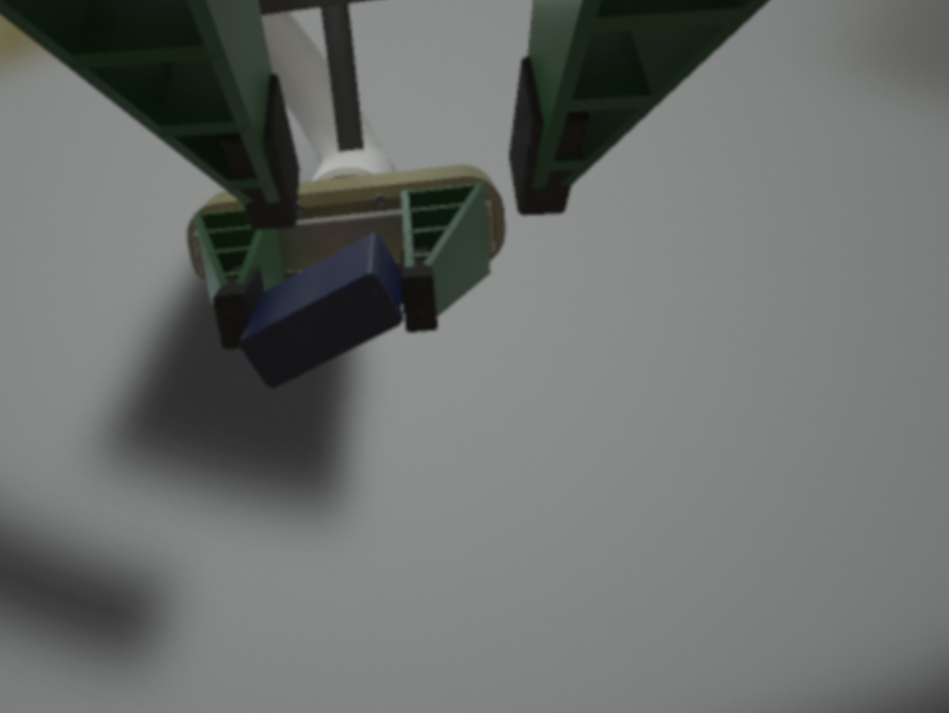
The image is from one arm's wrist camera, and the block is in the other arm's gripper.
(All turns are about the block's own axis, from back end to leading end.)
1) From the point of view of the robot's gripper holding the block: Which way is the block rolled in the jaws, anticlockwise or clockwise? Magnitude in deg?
clockwise, 23°
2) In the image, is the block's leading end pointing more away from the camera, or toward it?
toward
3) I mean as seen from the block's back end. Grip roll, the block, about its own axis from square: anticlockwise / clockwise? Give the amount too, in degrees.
clockwise, 23°
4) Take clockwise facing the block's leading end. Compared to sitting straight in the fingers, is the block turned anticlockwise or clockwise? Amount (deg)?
anticlockwise, 23°
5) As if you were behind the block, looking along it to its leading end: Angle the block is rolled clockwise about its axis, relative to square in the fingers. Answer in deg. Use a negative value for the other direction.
23
